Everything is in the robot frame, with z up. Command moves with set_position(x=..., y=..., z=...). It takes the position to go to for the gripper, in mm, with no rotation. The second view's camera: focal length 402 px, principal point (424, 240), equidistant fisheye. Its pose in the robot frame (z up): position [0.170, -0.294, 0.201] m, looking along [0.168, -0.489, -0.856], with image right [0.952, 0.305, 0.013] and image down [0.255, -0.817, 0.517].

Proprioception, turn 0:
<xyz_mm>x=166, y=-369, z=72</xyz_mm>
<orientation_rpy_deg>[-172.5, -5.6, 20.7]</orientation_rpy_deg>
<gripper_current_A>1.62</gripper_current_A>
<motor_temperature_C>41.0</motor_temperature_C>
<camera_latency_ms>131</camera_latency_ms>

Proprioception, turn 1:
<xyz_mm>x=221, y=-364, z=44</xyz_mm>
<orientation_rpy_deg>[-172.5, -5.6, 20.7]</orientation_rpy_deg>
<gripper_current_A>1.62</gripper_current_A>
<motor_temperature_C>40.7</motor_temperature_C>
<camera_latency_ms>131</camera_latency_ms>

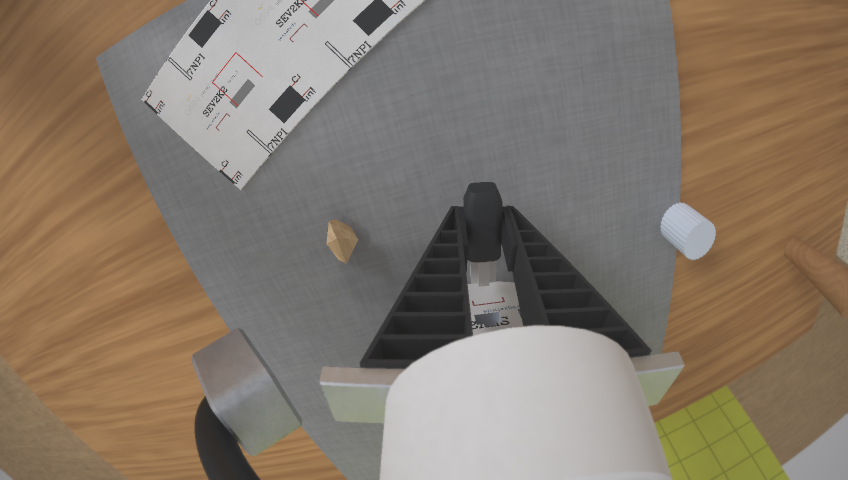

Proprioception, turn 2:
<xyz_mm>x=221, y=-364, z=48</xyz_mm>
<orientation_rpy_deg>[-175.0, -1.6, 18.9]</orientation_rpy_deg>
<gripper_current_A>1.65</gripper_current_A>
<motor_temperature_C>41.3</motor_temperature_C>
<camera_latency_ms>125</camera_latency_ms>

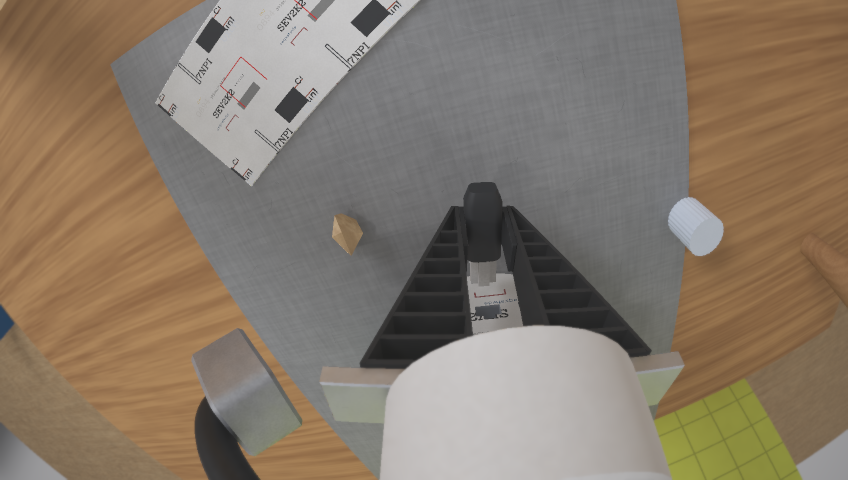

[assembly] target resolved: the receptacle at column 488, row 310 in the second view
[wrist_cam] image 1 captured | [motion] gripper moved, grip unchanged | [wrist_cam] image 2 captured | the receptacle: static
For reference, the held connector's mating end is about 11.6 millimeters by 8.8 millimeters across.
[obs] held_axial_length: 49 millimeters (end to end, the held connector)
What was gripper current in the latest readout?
1.65 A

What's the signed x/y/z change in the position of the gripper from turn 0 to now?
x=55, y=5, z=-24
